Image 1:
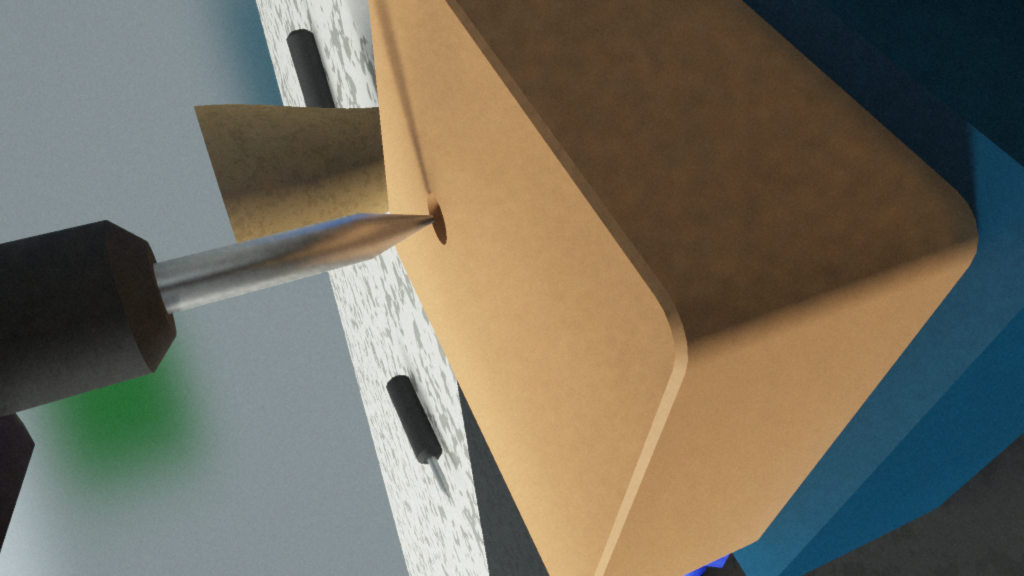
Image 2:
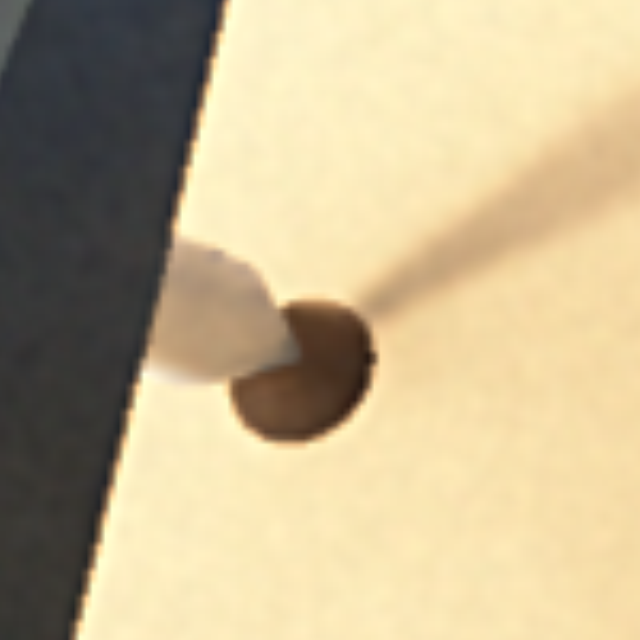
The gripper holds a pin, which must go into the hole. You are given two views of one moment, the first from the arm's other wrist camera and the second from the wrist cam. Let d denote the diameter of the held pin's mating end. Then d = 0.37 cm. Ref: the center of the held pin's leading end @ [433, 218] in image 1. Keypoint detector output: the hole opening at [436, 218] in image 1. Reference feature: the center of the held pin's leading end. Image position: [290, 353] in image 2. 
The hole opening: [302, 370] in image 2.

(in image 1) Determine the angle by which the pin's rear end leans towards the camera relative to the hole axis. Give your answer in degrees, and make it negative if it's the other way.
+1
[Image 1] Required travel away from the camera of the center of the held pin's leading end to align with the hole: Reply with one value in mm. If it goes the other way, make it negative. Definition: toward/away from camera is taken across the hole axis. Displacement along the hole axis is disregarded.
-0.6
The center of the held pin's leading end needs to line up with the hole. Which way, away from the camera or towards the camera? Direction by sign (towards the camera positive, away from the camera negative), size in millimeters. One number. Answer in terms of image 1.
+0.6
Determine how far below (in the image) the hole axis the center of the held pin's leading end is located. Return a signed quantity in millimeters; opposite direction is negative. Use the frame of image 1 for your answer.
-0.1
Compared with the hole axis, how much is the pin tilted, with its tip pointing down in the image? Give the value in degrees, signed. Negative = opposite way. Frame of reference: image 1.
+1
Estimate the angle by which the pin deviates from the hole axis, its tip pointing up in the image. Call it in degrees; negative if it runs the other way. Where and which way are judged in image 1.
-1
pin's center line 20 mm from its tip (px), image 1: [166, 287]
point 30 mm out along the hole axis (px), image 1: [14, 335]
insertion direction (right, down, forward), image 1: [0.91, -0.29, 0.30]
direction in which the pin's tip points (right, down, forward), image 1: [0.91, -0.27, 0.32]
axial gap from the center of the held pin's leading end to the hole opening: 0.2 mm
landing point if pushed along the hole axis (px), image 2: [292, 354]
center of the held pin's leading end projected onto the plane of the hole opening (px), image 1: [434, 218]
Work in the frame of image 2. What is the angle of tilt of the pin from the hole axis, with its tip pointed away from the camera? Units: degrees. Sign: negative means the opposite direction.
+2
